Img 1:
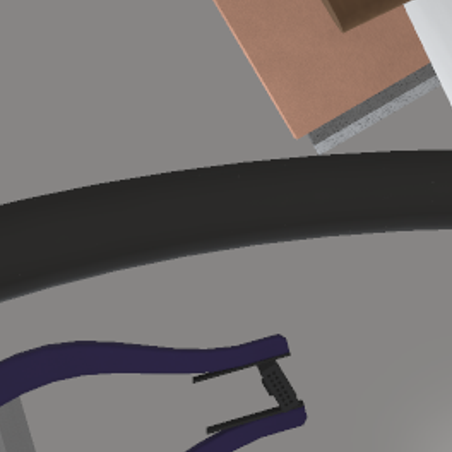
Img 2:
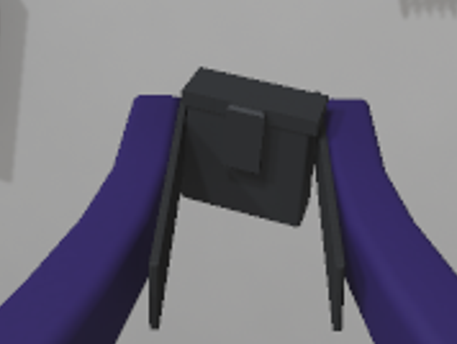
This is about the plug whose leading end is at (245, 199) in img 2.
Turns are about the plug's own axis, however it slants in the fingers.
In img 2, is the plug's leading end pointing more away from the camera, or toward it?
Away
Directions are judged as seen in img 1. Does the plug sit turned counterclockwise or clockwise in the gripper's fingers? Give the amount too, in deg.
Counterclockwise, 16 deg
